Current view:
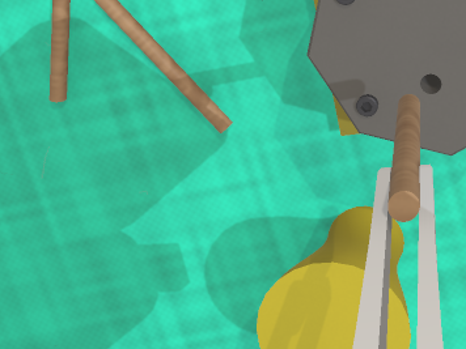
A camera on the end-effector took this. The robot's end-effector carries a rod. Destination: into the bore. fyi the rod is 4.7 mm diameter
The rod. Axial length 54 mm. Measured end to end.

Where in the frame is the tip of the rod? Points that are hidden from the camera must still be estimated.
(409, 104)
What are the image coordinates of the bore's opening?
(430, 84)
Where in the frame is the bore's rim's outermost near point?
(434, 74)
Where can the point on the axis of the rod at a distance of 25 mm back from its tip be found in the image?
(407, 142)
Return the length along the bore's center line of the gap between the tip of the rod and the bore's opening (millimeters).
23.0
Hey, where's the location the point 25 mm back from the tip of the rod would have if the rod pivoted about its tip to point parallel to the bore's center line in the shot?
(388, 160)
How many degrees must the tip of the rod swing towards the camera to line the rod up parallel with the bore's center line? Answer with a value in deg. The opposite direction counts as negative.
10.1
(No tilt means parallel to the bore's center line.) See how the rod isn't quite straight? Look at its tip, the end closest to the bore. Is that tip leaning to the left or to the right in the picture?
Left
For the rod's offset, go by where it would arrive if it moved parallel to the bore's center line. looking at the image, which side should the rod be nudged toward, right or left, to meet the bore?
right
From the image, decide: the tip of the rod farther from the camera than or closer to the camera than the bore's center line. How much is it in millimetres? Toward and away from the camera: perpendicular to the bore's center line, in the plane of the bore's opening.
3.8 mm closer
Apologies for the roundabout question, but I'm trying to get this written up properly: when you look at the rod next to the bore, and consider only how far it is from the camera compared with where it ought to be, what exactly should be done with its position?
Move it farther from the camera
